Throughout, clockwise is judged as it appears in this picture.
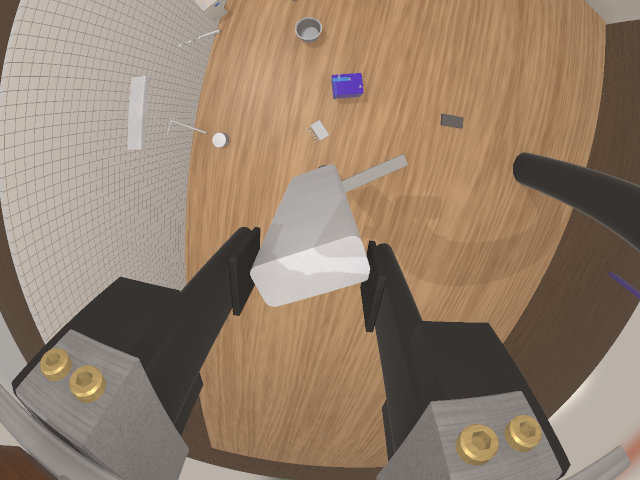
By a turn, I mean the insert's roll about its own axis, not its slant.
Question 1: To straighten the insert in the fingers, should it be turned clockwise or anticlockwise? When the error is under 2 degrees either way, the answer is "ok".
clockwise
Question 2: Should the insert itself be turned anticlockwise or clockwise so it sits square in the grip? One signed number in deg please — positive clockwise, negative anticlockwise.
25
